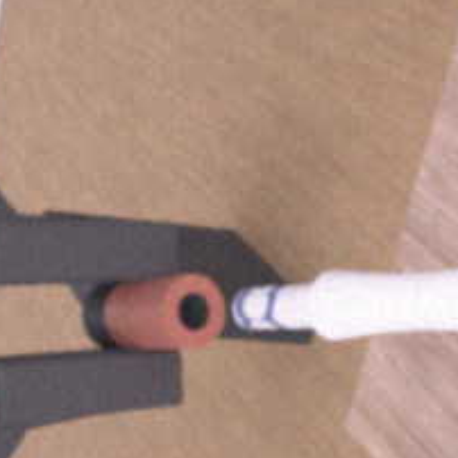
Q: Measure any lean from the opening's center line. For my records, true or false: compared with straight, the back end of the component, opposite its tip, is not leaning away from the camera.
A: False

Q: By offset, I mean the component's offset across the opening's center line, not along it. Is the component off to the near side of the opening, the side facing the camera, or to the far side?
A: near
